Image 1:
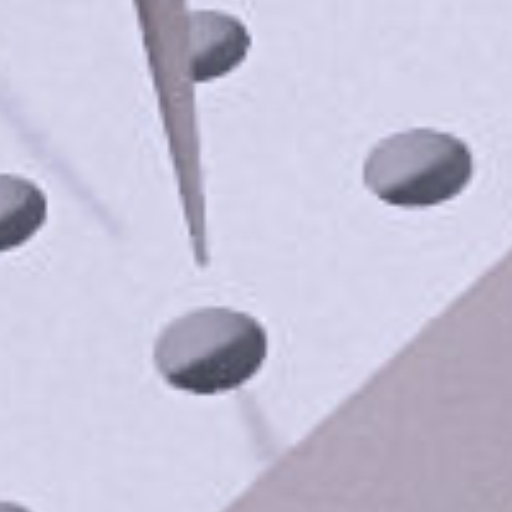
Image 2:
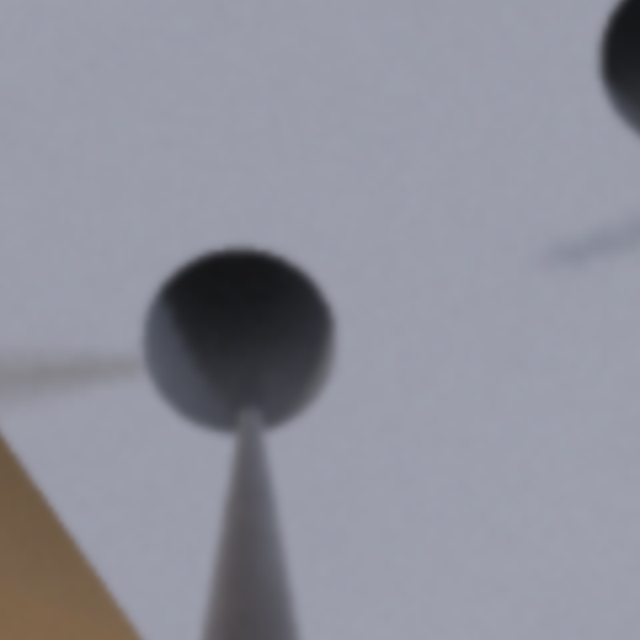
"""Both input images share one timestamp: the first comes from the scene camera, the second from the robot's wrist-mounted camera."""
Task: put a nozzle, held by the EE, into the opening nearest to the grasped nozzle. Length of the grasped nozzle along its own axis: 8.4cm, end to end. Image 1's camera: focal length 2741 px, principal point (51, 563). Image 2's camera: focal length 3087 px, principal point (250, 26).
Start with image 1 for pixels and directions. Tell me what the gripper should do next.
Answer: It's lined up and straight, so push it straight in.

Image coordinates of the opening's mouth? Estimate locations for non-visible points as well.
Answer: (210, 350)

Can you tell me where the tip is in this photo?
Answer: (202, 261)

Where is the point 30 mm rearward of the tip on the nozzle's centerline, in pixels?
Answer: (163, 17)

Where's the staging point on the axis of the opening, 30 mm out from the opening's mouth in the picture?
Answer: (172, 123)

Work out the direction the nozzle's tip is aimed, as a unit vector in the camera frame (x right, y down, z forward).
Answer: [0.15, 0.60, 0.78]

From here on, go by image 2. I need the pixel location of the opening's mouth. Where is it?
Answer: (239, 342)

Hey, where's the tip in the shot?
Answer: (250, 418)

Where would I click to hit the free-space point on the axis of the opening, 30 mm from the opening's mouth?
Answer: (237, 526)

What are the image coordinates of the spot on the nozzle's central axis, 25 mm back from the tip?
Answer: (250, 592)

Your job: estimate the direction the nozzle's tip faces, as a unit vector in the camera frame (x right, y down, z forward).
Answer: [0.00, -0.19, 0.98]

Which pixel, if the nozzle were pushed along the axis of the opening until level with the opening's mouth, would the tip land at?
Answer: (250, 354)

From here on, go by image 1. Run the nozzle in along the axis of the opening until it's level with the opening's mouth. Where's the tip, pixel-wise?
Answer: (216, 343)
